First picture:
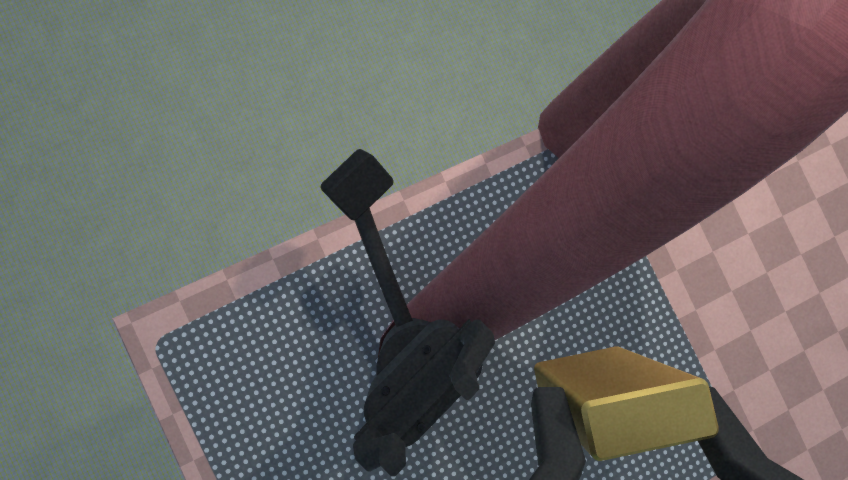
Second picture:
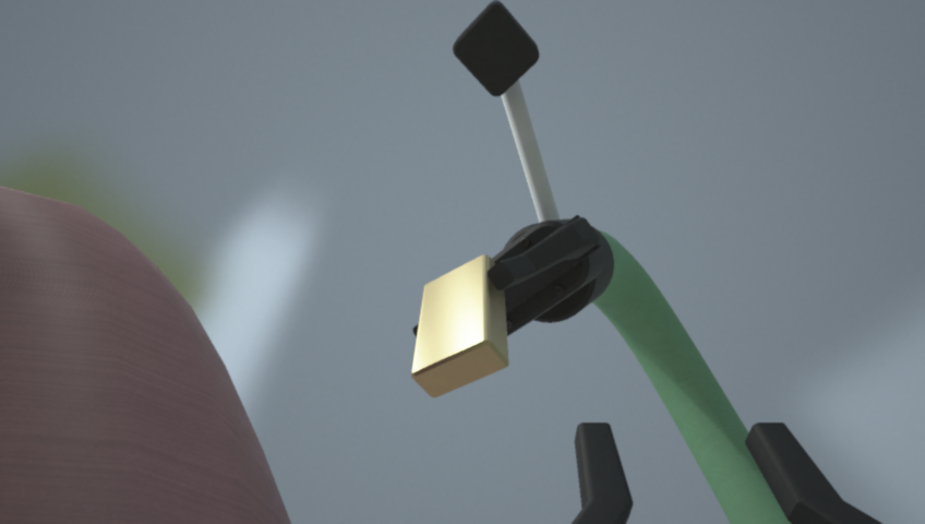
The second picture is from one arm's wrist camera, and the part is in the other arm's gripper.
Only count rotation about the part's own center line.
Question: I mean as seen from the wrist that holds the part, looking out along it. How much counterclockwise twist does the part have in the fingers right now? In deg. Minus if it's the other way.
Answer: +11
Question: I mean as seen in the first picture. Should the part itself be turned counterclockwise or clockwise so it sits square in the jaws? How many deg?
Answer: clockwise, 11°
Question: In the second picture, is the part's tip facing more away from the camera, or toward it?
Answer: toward
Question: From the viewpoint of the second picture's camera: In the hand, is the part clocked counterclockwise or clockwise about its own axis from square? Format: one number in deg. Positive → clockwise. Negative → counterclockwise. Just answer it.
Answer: +11
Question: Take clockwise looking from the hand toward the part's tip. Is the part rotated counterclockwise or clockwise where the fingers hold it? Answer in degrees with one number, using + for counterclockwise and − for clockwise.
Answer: +11
